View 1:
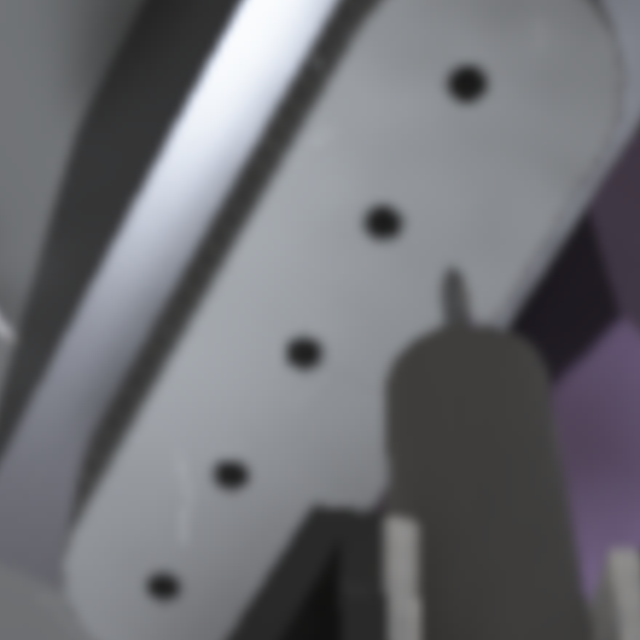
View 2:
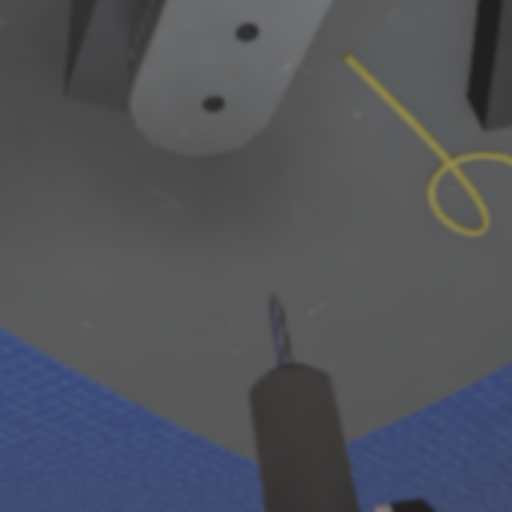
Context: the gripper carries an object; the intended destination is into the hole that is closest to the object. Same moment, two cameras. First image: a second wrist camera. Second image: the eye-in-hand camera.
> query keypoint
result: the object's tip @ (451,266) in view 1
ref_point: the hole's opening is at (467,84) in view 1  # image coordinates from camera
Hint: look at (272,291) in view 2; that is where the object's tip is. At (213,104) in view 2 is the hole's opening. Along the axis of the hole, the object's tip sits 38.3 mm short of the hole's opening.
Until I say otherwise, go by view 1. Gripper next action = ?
Swing the object's tail end 2 degrees towards the camera, pivoting on its tip. Shift the object 3.5 mm right and 2.3 mm away from the camera. Then guide it straight in.
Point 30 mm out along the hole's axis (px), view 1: (497,234)
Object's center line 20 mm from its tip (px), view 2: (295,417)
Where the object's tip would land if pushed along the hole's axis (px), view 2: (238,107)
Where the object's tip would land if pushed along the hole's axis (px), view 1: (422,67)
